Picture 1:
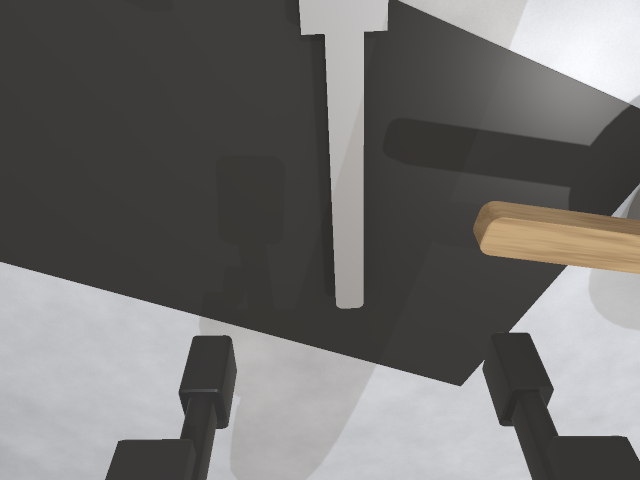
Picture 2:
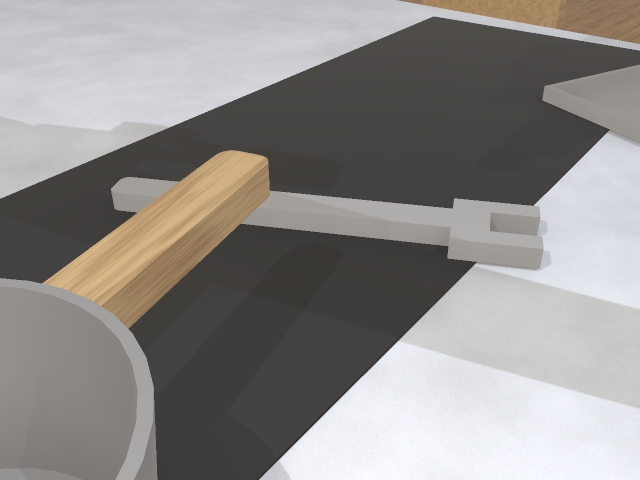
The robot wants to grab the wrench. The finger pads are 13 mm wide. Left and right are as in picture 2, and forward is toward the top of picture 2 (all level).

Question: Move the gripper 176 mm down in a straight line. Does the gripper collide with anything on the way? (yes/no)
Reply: yes
